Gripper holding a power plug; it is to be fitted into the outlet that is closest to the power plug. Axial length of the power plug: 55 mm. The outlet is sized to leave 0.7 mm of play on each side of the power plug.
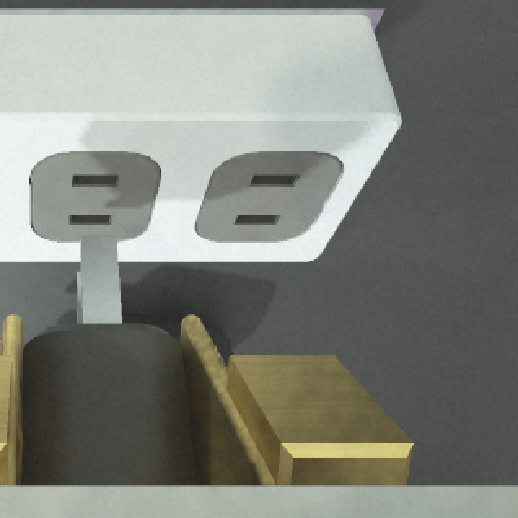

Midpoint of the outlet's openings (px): [92, 201]
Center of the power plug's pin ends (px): [95, 254]
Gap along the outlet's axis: 12.2 mm
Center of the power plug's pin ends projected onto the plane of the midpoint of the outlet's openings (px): [92, 199]
